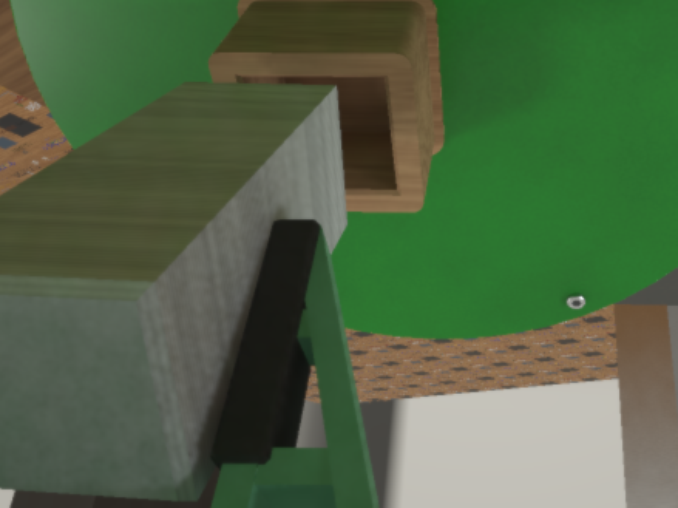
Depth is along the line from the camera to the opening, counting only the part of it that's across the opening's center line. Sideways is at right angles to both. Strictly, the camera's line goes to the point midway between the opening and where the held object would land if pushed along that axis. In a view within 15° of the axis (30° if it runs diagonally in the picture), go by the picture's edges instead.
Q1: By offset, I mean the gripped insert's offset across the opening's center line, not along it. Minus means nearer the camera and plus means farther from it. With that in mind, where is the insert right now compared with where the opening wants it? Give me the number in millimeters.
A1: -1.2 mm
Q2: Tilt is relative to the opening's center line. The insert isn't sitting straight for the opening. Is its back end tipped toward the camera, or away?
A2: Toward
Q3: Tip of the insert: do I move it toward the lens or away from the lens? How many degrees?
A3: Toward the lens, 11°
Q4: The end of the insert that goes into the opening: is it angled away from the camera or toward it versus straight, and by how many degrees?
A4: Away from the camera, 11°
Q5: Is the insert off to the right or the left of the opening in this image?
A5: The left
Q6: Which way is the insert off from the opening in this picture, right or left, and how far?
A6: Left, 6.9 mm
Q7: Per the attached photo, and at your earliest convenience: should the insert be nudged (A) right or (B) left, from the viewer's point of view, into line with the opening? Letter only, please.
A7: A
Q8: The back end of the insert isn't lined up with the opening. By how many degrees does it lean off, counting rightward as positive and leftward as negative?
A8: -8°
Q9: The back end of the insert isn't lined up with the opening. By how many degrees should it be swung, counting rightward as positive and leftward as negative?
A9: +8°
